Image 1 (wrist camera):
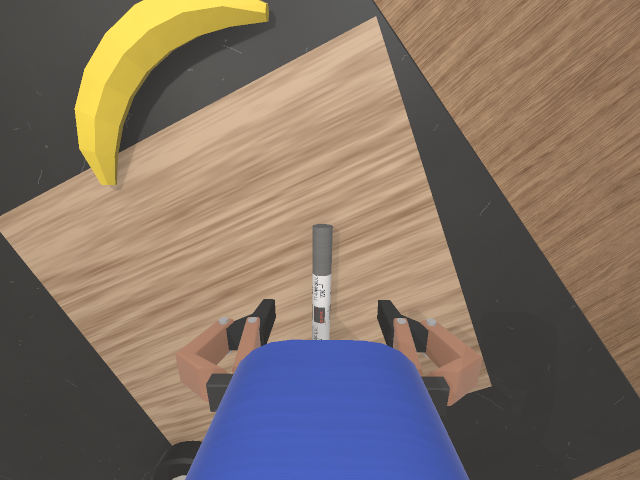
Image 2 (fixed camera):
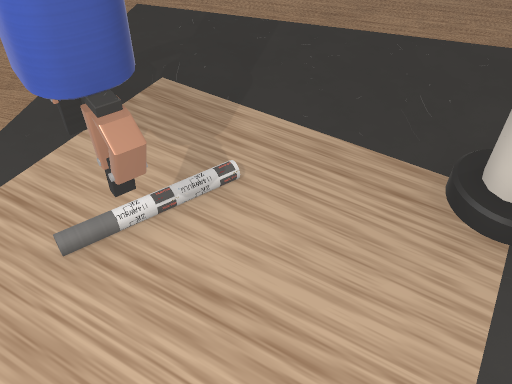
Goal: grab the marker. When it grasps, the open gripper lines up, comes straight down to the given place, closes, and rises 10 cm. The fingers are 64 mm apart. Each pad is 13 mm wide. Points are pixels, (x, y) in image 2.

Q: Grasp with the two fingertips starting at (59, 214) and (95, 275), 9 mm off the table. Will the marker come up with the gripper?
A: Yes
